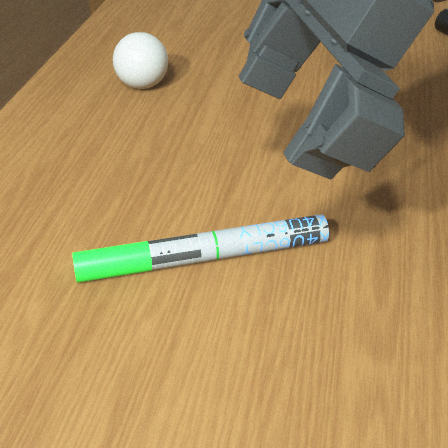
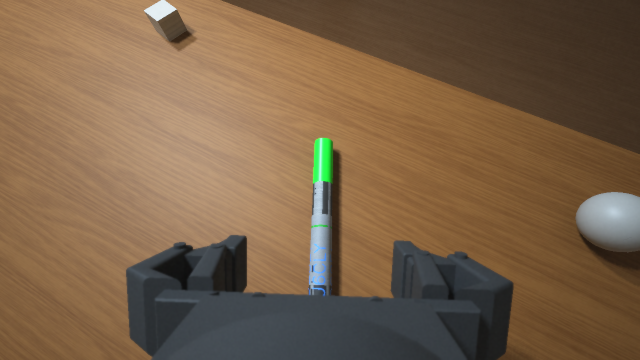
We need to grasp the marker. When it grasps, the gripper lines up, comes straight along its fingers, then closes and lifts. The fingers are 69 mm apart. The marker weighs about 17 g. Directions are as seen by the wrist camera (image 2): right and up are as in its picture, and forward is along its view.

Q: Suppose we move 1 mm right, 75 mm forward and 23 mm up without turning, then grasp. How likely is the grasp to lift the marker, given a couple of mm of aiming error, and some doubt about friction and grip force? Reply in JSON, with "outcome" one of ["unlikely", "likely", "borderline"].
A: {"outcome": "borderline"}

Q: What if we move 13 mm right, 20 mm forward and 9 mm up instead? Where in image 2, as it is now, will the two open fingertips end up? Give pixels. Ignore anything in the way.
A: (279, 235) and (405, 239)

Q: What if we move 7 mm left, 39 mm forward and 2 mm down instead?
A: (252, 246) and (364, 249)
